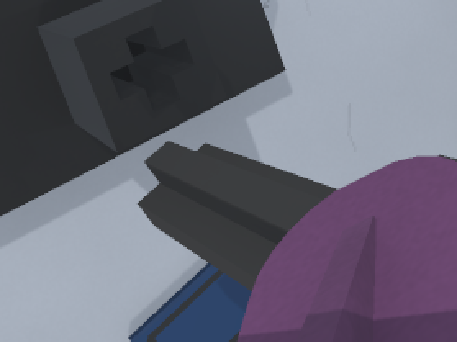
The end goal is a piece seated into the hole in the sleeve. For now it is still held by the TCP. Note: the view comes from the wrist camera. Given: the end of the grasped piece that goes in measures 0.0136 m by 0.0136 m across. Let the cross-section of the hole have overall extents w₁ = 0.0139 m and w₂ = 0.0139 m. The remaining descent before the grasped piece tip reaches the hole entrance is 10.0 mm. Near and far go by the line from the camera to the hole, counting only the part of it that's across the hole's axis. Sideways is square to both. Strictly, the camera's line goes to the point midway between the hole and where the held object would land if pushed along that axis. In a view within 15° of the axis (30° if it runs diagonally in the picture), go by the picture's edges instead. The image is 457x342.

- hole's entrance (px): [153, 69]
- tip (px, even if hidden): [178, 182]
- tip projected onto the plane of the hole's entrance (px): [159, 170]
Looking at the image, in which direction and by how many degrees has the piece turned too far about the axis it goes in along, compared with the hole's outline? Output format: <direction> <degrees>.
counterclockwise 14
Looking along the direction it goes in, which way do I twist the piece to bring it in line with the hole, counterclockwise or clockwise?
Twist it 14° clockwise.
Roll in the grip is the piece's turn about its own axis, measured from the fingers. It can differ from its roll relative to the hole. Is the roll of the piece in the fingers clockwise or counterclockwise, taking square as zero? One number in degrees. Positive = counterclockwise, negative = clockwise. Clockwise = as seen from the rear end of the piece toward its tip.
2
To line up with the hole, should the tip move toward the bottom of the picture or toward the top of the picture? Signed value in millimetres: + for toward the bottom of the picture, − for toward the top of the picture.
-14.2
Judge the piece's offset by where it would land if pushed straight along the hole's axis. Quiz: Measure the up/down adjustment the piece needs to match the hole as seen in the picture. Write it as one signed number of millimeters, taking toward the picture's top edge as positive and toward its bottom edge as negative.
+14.2 mm
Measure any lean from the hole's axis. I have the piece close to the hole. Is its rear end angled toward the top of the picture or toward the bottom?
Top
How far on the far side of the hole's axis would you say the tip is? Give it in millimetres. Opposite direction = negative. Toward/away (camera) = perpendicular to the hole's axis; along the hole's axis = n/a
9.7
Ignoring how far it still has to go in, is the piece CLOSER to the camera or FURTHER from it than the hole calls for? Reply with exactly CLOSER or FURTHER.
FURTHER
